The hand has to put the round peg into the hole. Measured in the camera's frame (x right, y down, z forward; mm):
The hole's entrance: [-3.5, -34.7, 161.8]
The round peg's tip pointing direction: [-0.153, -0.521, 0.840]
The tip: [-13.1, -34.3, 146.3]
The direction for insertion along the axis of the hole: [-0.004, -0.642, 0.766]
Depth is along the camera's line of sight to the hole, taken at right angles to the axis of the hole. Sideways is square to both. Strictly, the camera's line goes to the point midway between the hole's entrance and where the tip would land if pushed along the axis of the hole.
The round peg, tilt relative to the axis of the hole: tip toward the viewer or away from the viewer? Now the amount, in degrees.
Away, 9°
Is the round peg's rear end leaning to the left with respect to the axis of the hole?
No
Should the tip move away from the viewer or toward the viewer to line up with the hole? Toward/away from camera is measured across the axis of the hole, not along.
Away
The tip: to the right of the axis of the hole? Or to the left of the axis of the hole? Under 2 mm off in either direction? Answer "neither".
Left
